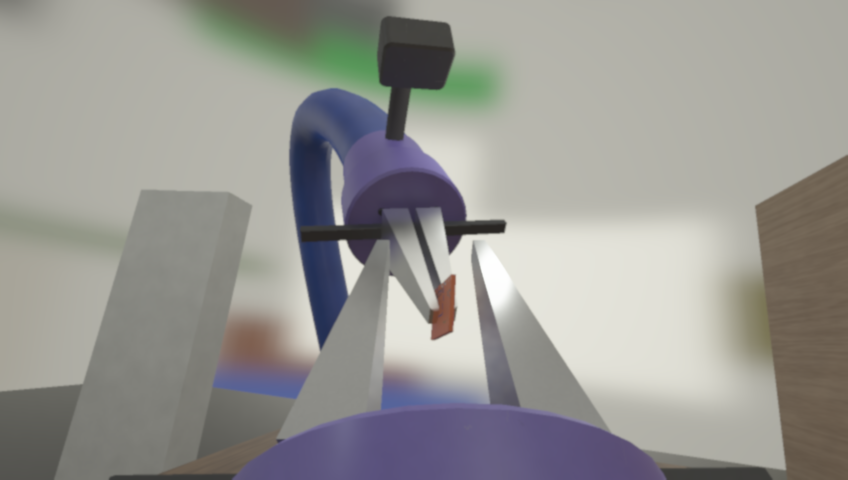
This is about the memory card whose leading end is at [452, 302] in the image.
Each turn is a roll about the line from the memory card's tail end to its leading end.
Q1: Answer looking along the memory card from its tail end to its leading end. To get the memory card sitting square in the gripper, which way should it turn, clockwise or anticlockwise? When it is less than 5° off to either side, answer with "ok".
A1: clockwise
